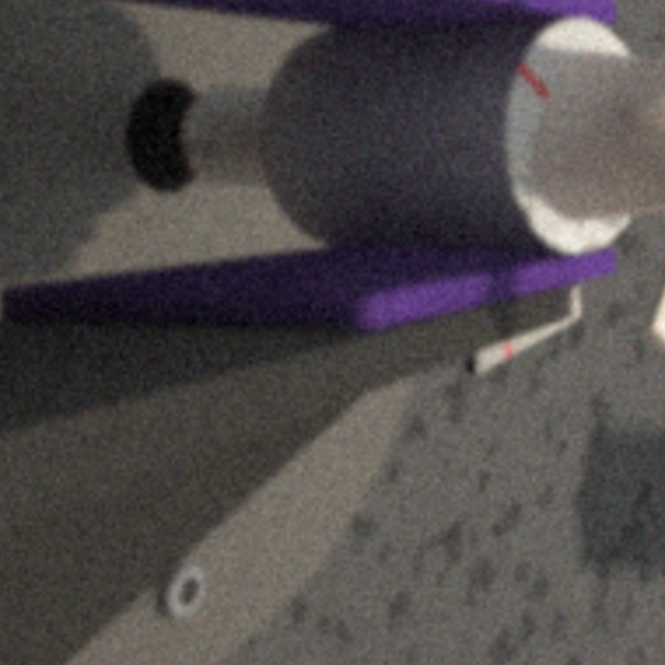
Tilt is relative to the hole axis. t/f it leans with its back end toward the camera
true
